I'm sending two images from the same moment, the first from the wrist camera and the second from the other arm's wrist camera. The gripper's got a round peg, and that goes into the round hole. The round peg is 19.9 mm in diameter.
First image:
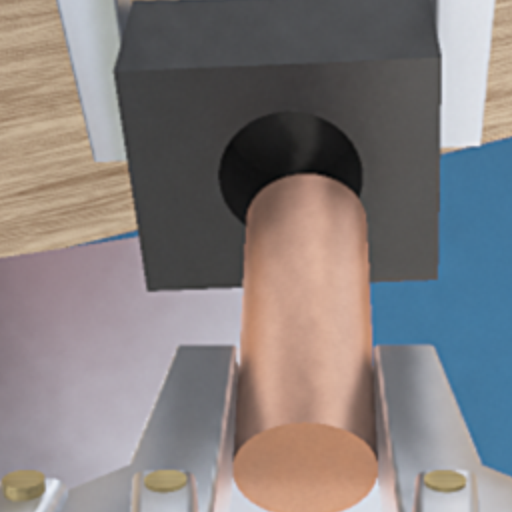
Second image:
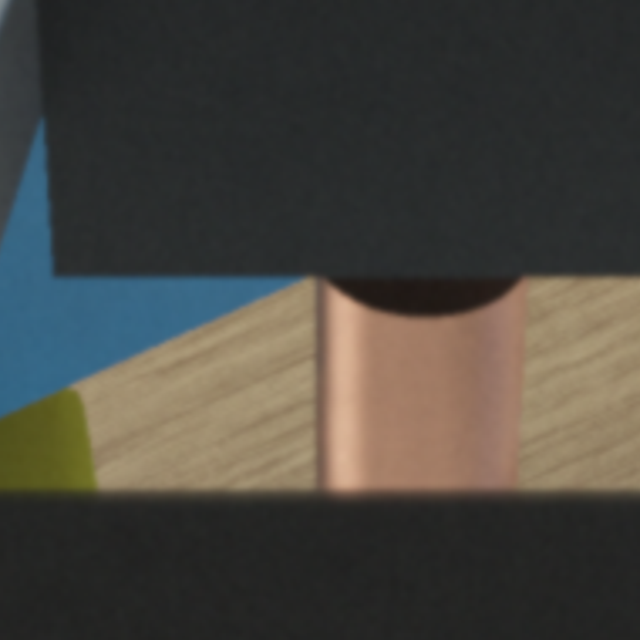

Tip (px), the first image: (306, 224)
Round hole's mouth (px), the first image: (290, 178)
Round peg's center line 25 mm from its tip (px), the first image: (306, 326)
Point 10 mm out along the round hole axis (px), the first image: (290, 207)
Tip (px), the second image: (422, 250)
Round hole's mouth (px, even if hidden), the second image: (395, 160)
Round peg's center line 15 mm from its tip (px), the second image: (418, 377)
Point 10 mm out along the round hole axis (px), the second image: (394, 258)
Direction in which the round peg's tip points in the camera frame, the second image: [0.01, -0.89, -0.46]
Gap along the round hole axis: 11 mm
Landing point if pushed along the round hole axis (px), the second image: (422, 146)
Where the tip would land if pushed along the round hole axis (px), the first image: (306, 192)
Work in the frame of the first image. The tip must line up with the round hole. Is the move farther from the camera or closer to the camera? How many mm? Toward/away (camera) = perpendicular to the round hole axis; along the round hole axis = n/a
3 mm closer
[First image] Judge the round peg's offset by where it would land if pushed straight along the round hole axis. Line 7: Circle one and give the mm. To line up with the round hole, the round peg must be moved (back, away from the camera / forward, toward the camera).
Forward, toward the camera, 3 mm
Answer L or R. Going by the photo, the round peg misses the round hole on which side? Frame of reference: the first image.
R
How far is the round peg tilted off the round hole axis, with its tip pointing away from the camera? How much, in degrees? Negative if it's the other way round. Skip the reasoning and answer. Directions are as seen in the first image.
-7.4
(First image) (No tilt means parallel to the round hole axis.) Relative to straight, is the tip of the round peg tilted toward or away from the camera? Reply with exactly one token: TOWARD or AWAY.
TOWARD
